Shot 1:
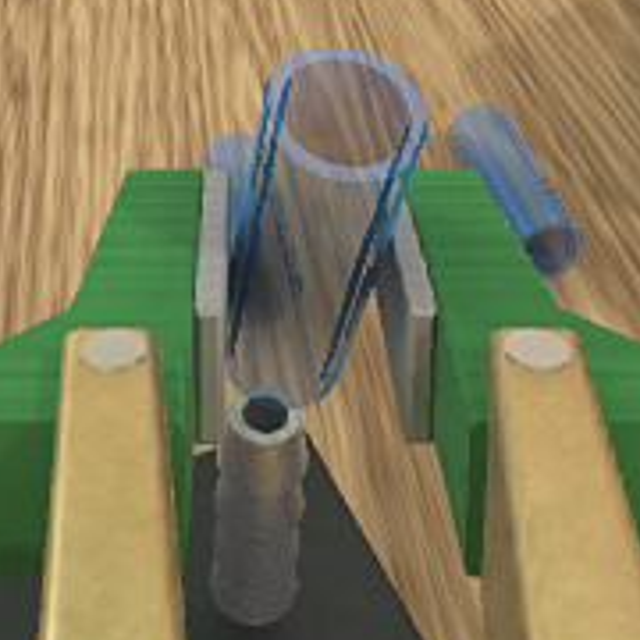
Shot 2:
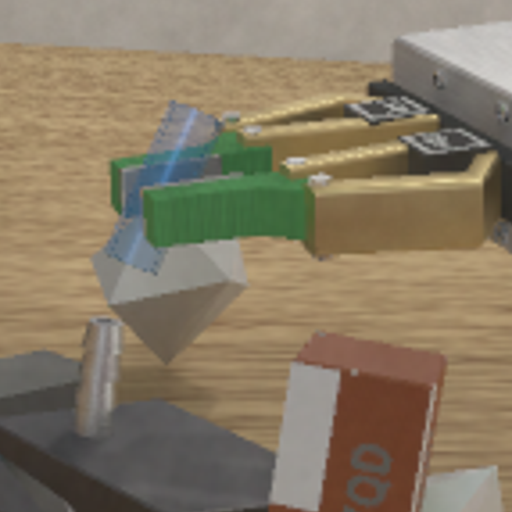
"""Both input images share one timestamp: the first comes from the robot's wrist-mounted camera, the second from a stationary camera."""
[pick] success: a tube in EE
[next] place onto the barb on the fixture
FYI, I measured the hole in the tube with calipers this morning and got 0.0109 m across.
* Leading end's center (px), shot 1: (280, 345)
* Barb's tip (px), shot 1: (265, 414)
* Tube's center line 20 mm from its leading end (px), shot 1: (309, 242)
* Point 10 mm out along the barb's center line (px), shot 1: (269, 346)
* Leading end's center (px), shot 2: (130, 264)
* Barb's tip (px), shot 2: (106, 321)
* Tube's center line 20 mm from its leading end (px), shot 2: (164, 187)
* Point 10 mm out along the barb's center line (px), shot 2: (111, 281)
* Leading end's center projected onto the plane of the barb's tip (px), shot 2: (122, 321)
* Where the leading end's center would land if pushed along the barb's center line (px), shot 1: (273, 446)
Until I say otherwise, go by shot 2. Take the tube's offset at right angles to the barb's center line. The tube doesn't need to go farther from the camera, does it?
No, it doesn't.
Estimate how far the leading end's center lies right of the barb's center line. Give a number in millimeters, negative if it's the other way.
3.8
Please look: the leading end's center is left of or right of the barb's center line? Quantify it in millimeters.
3.8 mm right
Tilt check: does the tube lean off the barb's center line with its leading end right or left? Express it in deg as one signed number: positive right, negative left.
-16
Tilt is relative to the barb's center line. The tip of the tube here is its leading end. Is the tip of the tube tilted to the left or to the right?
The tip is tilted to the left.
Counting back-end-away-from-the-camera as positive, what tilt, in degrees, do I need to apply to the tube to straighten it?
-10 degrees
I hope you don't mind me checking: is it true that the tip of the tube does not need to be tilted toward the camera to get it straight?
Yes
